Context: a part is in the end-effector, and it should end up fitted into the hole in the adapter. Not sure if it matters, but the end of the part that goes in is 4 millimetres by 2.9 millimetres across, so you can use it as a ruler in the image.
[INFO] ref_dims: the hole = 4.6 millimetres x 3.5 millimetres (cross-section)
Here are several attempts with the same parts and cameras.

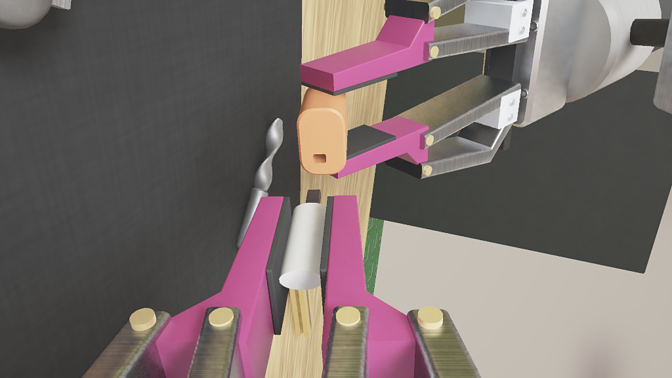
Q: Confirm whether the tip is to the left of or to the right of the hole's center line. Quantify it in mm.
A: 0.0 mm
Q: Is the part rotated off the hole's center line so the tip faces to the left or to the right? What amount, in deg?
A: 0°
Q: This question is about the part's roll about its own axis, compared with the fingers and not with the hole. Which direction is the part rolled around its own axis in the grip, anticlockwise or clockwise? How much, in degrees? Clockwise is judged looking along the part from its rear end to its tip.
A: 0°
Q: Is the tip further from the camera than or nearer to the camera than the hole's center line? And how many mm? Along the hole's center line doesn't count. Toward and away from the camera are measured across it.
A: 0.0 mm
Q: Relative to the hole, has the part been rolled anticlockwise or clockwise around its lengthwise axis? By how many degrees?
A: 0°
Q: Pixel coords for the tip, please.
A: (314, 193)
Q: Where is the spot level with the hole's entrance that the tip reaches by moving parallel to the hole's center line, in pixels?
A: (319, 158)
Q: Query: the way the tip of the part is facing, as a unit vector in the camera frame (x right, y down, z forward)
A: [0.04, -0.49, 0.87]

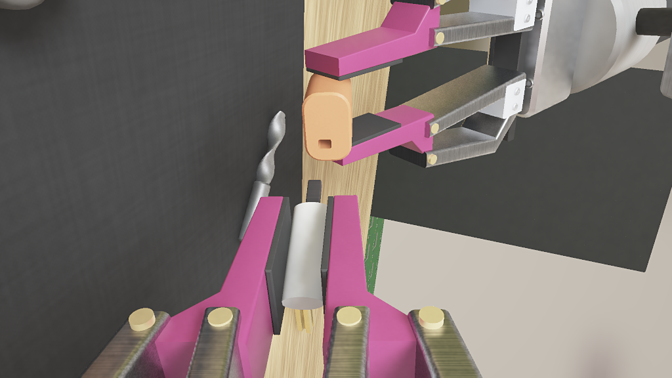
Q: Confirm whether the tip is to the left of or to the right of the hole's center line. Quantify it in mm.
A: left, 1.3 mm
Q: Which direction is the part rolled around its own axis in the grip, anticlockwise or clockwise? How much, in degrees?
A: 0°
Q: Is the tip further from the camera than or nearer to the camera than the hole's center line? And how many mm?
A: further, 1.1 mm
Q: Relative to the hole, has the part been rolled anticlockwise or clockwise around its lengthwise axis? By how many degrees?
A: 0°
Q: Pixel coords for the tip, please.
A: (315, 183)
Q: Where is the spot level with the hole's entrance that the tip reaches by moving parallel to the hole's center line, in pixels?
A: (320, 146)
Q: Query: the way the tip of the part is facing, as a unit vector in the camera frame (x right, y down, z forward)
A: [0.04, -0.72, 0.70]

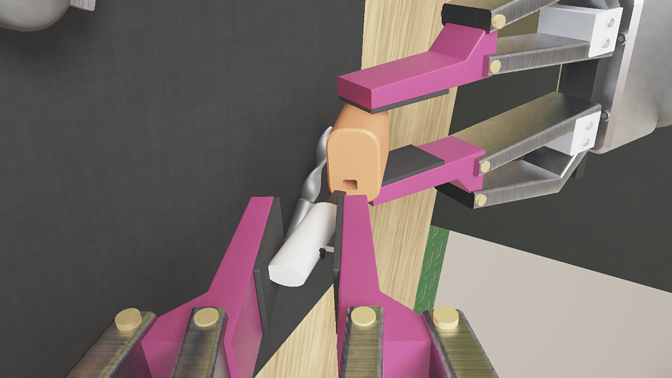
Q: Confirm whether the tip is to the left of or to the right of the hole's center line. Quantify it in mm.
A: left, 1.8 mm
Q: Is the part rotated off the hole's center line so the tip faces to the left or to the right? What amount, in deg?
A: right, 8°
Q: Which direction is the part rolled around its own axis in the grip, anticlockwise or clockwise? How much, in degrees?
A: clockwise, 2°
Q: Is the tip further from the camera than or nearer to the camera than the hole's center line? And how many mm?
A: further, 2.5 mm
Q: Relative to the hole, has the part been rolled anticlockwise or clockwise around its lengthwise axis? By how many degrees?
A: clockwise, 2°
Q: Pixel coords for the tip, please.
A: (340, 194)
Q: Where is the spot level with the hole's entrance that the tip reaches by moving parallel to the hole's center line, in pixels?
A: (342, 189)
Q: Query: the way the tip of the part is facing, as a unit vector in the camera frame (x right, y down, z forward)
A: [0.33, -0.46, 0.83]

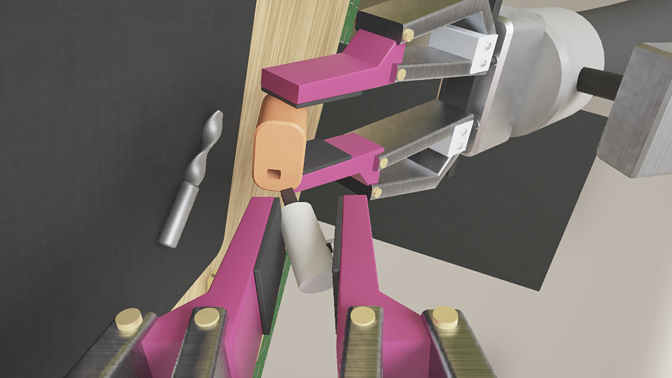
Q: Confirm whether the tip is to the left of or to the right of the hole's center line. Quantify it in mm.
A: right, 4.8 mm
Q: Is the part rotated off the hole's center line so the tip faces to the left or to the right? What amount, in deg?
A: left, 13°
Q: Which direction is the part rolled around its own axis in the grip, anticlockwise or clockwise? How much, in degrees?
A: anticlockwise, 5°
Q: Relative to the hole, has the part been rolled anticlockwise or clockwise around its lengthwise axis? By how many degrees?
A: anticlockwise, 16°
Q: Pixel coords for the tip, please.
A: (287, 192)
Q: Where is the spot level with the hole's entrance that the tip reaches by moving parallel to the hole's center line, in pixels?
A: (288, 175)
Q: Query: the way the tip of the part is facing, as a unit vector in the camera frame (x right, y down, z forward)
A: [-0.27, -0.52, 0.81]

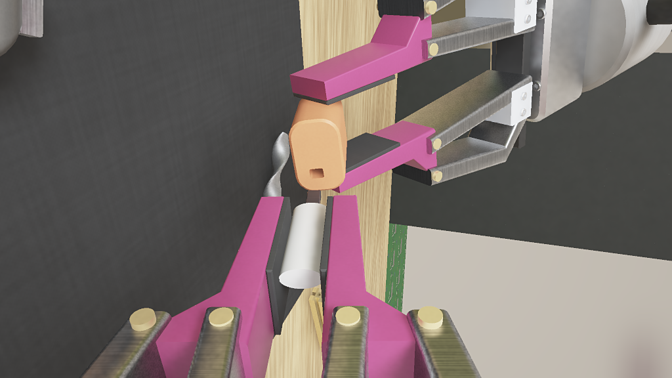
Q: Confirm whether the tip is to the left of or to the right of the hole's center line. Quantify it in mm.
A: right, 0.4 mm
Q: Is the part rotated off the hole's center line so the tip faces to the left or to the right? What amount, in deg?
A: 0°
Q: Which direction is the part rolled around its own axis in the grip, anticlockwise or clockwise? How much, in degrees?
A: 0°
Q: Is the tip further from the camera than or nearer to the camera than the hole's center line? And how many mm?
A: further, 1.5 mm
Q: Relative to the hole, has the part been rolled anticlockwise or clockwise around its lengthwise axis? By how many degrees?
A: clockwise, 5°
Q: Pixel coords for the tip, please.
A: (314, 194)
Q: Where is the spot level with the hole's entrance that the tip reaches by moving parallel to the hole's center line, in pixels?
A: (317, 177)
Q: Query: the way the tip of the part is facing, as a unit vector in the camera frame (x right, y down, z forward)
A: [0.04, -0.47, 0.88]

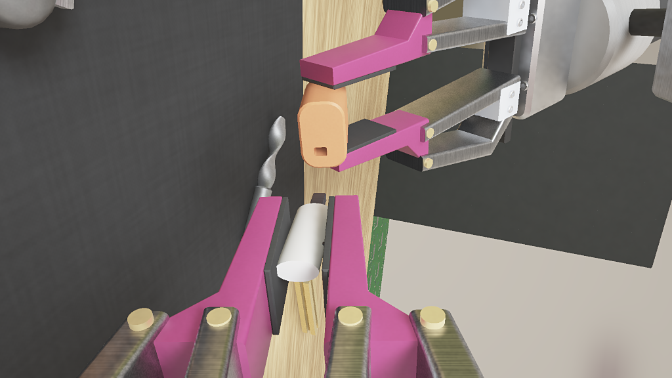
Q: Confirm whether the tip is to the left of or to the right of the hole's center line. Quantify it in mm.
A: right, 1.8 mm
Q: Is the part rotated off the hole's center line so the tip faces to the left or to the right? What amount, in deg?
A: right, 4°
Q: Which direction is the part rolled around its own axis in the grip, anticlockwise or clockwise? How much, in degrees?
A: 0°
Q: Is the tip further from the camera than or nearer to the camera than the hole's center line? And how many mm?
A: further, 2.2 mm
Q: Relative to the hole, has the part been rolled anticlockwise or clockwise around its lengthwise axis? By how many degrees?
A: clockwise, 1°
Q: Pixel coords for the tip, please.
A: (319, 197)
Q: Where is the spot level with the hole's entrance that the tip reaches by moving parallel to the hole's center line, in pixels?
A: (324, 157)
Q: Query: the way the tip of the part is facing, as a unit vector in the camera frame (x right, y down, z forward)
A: [0.10, -0.40, 0.91]

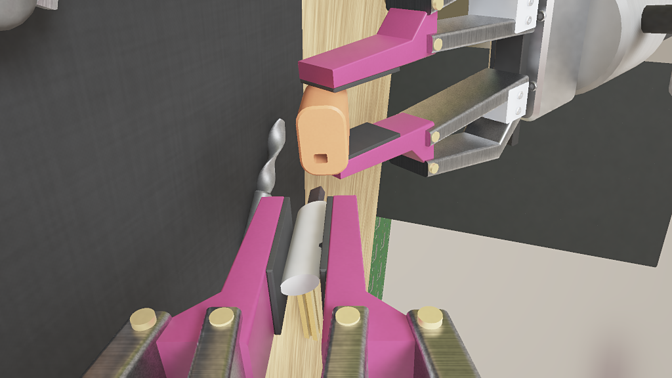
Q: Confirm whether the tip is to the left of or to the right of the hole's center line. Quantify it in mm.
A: right, 0.6 mm
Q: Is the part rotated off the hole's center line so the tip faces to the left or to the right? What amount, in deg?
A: right, 2°
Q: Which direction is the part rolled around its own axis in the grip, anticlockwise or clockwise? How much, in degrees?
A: anticlockwise, 25°
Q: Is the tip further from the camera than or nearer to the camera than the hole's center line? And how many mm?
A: further, 2.4 mm
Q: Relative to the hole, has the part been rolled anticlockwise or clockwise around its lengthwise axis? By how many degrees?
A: anticlockwise, 24°
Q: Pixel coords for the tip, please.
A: (317, 191)
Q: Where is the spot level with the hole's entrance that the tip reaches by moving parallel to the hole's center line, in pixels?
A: (321, 165)
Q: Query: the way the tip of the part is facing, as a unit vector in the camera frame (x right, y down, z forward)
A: [0.07, -0.53, 0.84]

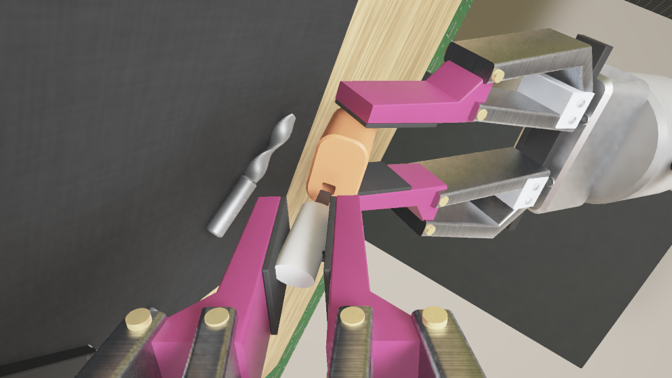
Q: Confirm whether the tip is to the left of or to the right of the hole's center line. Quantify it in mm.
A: 0.0 mm
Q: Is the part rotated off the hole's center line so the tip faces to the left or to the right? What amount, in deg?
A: 0°
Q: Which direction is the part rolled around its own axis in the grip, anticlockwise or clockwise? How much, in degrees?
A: clockwise, 18°
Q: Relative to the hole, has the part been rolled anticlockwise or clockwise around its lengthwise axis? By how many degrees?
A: 0°
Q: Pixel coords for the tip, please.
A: (325, 194)
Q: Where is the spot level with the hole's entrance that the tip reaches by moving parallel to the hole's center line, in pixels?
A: (327, 188)
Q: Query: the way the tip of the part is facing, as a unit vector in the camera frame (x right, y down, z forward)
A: [0.17, -0.45, 0.88]
